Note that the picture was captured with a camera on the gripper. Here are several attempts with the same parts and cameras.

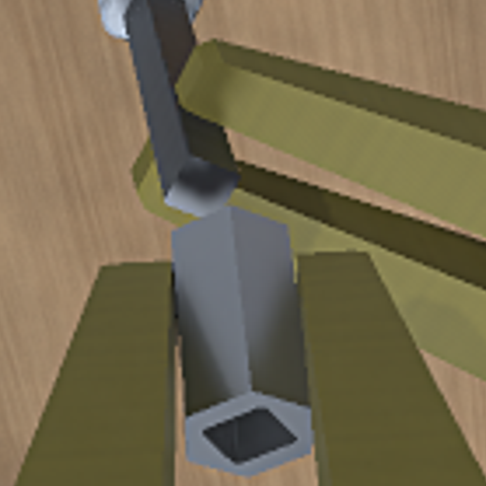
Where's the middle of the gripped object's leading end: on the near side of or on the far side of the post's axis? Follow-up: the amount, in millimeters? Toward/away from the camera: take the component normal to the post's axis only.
far side, 1 mm
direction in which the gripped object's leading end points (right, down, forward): [-0.10, -0.76, 0.65]

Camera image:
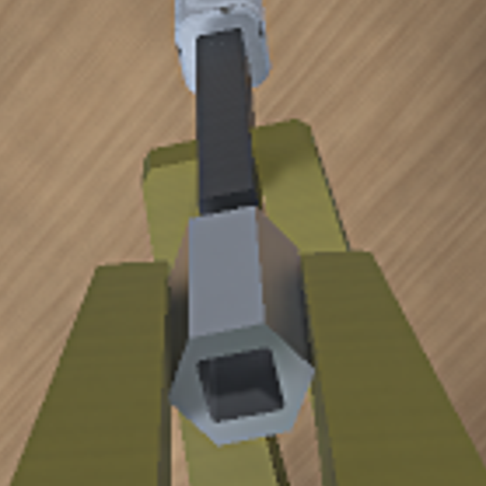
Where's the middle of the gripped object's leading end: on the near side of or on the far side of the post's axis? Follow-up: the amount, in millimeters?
0 mm
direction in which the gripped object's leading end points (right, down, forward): [-0.05, -0.50, 0.87]

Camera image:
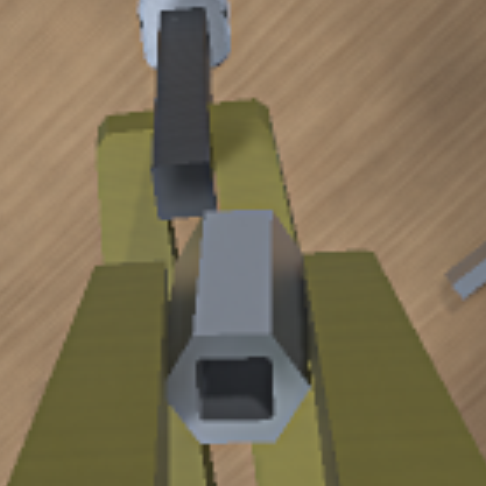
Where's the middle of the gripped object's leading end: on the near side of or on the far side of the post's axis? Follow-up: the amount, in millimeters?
far side, 2 mm
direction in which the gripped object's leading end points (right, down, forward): [0.01, -0.52, 0.85]

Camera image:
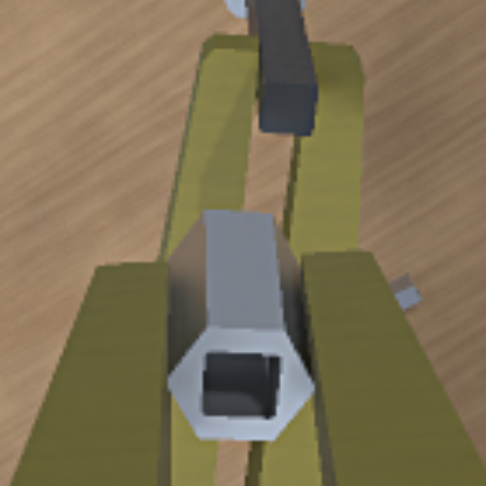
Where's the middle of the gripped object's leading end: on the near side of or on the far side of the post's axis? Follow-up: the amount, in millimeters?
far side, 4 mm
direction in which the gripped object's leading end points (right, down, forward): [-0.05, -0.50, 0.87]

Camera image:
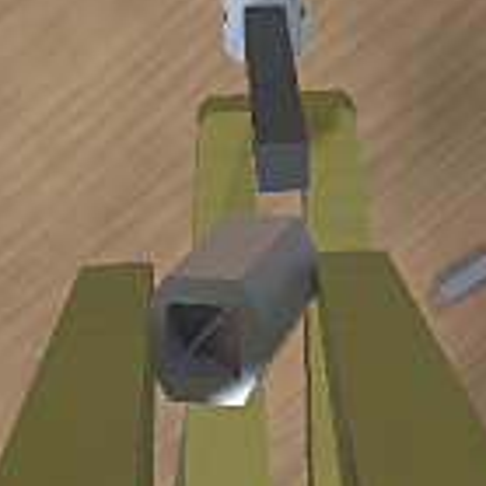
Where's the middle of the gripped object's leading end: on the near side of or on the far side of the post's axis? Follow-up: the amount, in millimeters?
near side, 3 mm
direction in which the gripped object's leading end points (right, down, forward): [0.23, -0.29, 0.93]

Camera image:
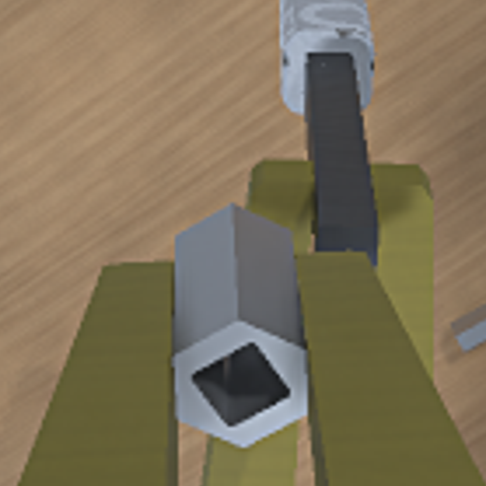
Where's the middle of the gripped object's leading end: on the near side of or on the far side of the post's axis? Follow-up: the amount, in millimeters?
near side, 1 mm
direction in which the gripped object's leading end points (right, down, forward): [-0.05, -0.50, 0.87]

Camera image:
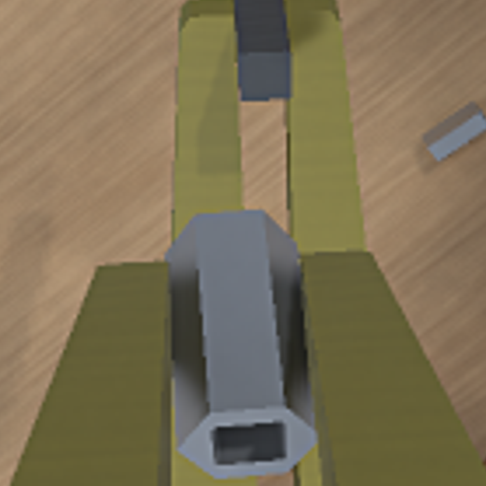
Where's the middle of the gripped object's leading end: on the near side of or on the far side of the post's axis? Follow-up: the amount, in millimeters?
far side, 1 mm
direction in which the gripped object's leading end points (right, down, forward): [-0.09, -0.80, 0.59]

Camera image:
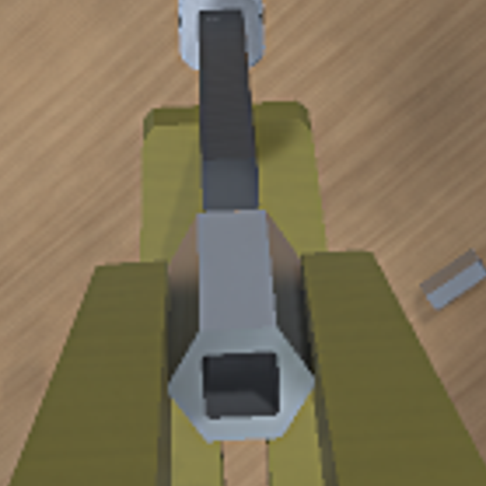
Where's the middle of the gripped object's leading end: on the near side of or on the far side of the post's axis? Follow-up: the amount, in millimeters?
0 mm
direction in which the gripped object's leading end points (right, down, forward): [-0.05, -0.50, 0.87]
